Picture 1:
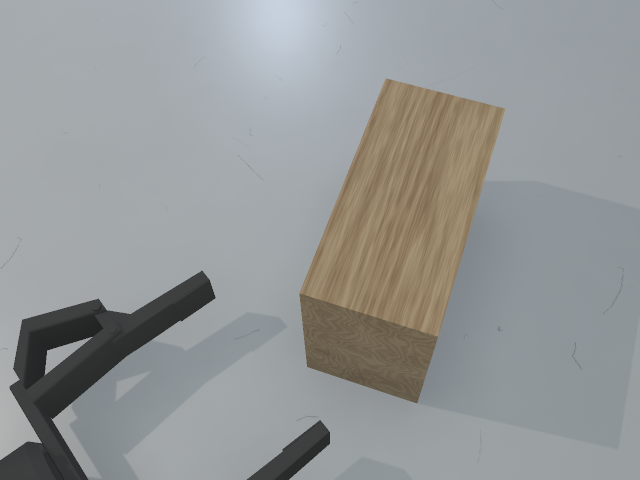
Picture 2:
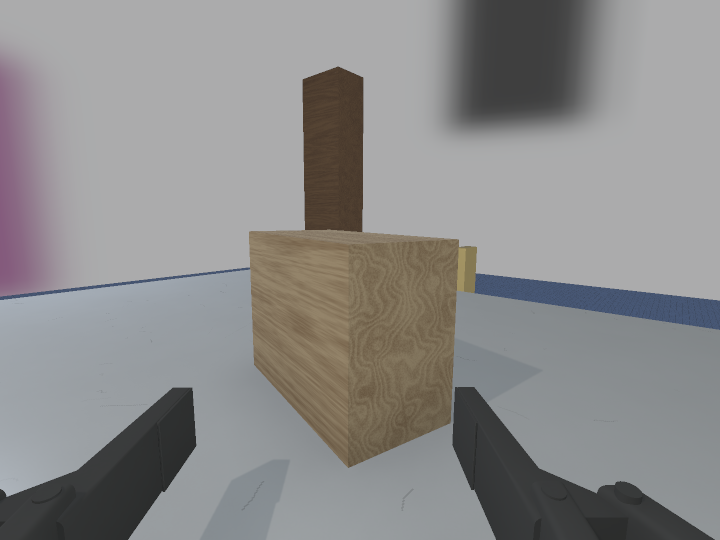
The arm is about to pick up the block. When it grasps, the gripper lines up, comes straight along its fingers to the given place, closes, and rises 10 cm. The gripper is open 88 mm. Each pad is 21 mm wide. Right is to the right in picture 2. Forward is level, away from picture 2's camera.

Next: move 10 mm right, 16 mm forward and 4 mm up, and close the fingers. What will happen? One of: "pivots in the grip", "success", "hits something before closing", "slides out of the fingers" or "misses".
misses

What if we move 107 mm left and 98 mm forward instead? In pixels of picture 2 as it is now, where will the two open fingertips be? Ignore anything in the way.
[89, 327] and [236, 327]

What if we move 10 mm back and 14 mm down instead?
[183, 473] and [459, 472]
